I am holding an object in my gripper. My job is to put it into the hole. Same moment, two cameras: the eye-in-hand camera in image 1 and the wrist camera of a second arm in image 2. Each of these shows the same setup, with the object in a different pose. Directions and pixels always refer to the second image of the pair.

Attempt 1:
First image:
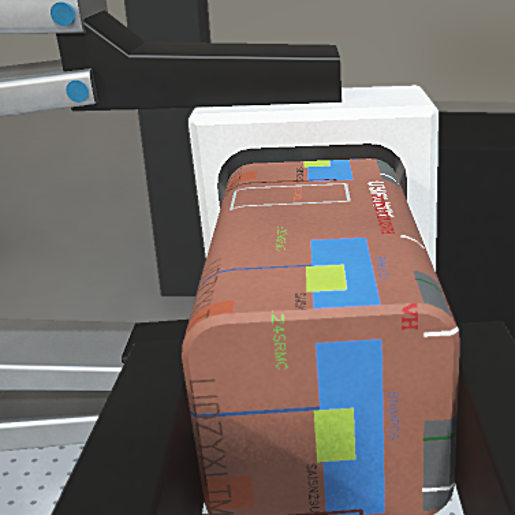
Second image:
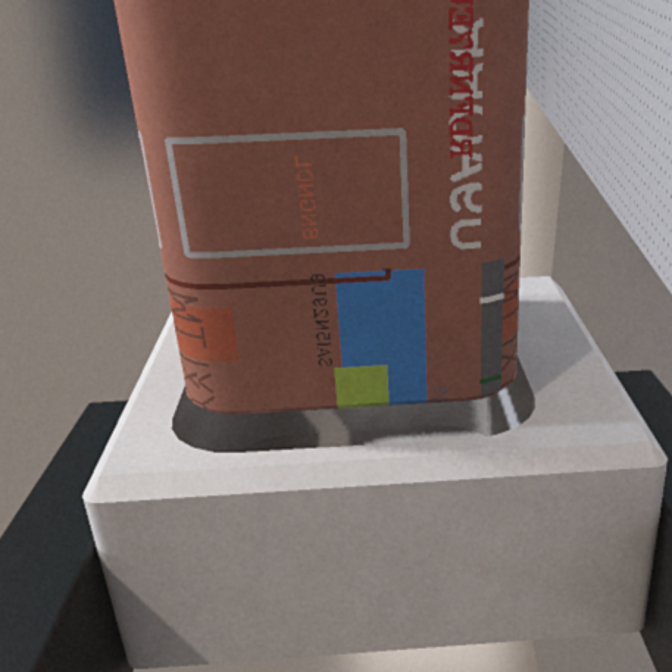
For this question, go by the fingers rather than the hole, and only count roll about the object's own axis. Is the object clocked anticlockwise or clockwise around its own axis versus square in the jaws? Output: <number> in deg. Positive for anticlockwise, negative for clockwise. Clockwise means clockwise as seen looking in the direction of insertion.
0.0
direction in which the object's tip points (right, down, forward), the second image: [0.03, 0.88, 0.48]

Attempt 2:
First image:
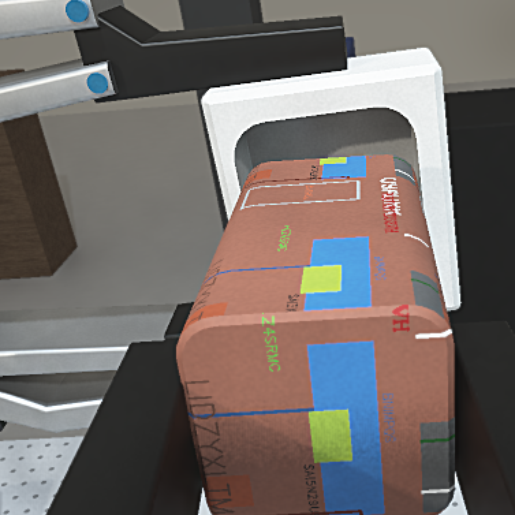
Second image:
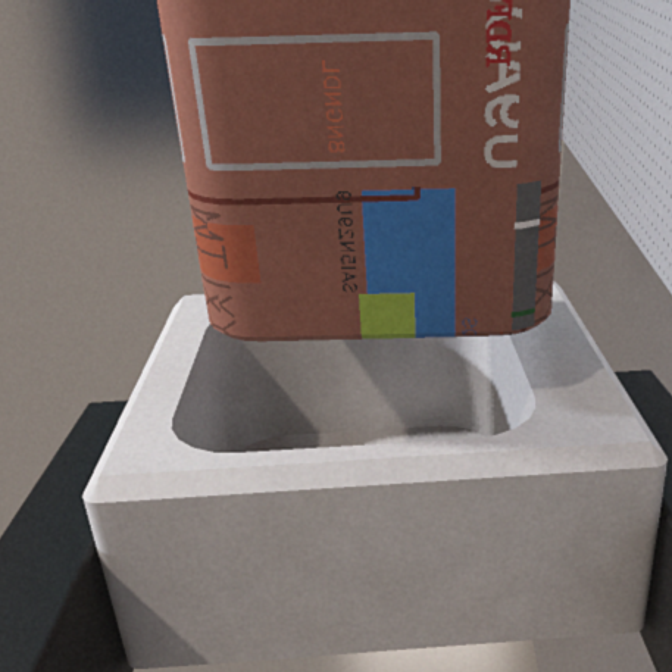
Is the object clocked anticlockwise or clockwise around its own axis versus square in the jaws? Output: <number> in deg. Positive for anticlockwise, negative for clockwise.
2.2
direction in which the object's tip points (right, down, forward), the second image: [0.03, 0.87, 0.49]

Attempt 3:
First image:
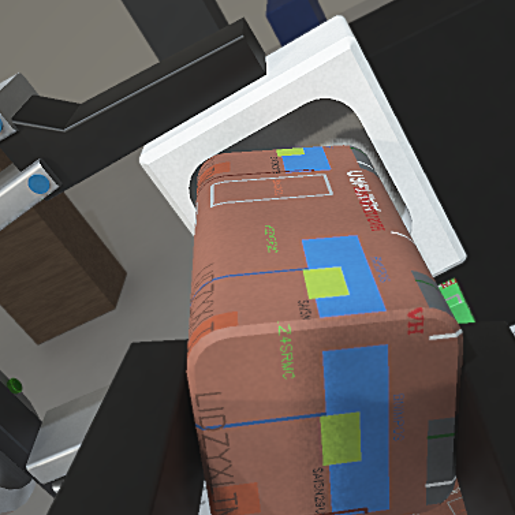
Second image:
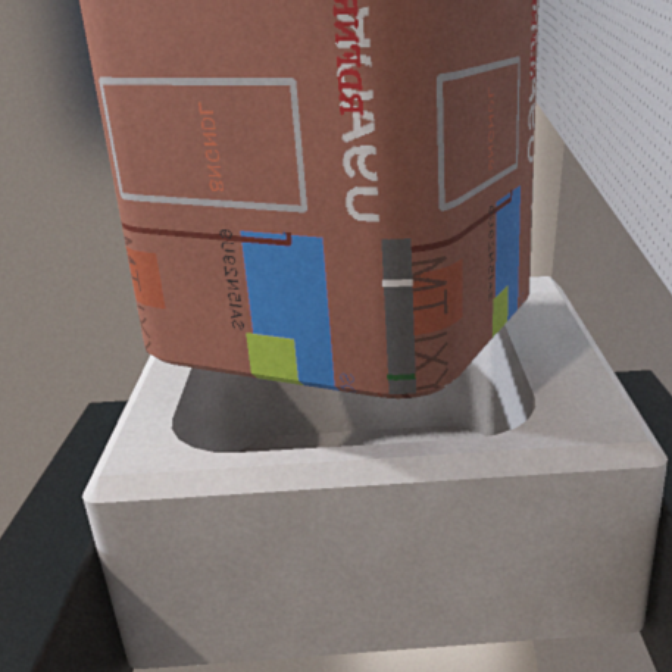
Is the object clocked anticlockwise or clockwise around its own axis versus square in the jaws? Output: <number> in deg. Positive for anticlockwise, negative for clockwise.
0.0
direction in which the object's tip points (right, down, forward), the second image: [0.03, 0.90, 0.43]

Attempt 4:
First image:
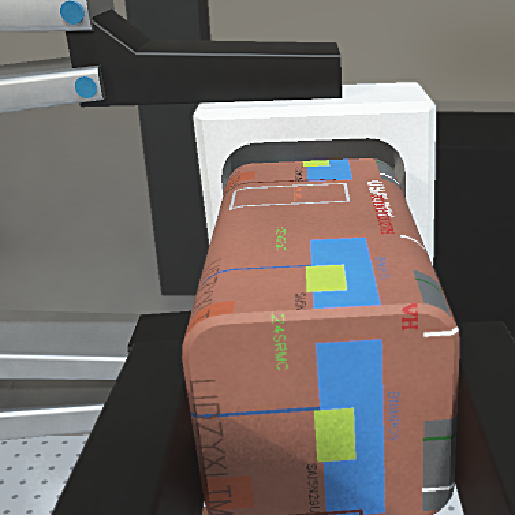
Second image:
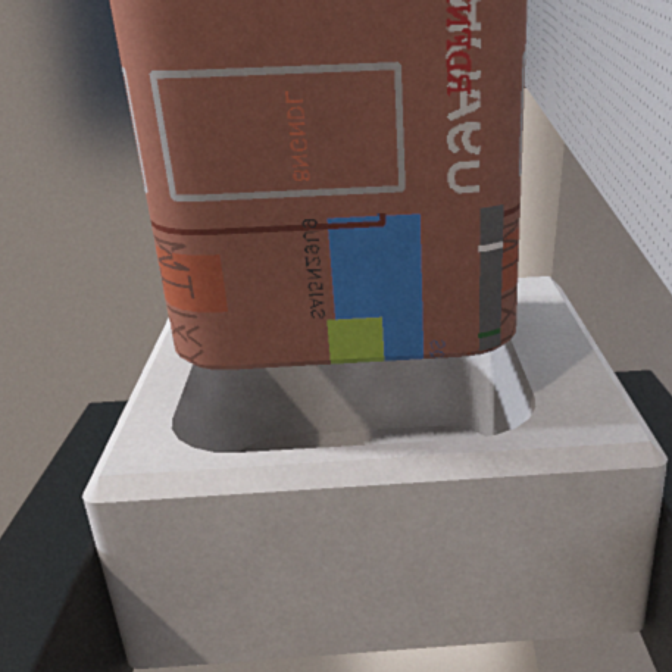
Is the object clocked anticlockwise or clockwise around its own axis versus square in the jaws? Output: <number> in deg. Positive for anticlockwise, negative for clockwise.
0.0
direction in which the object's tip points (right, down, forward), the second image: [0.03, 0.88, 0.48]

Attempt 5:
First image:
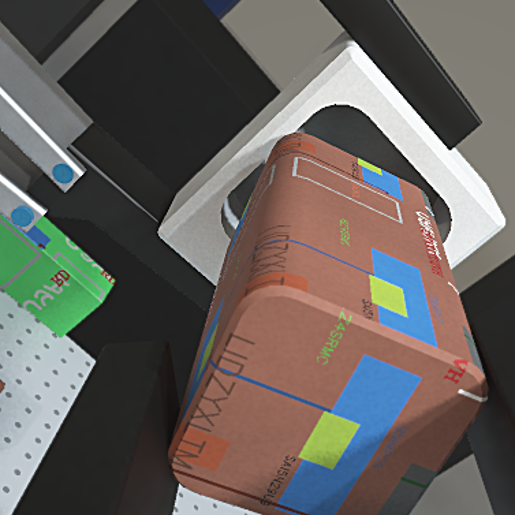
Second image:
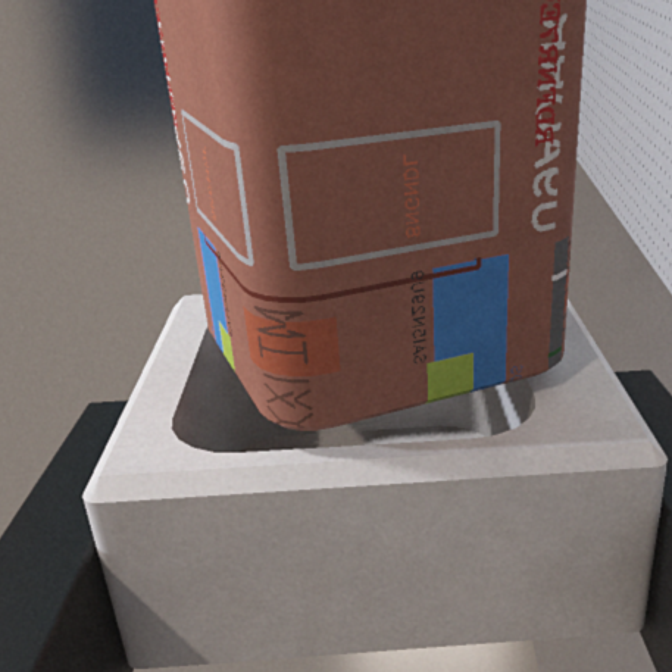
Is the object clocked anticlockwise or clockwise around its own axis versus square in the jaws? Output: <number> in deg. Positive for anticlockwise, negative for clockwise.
-28.0
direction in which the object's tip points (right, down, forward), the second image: [0.03, 0.88, 0.48]
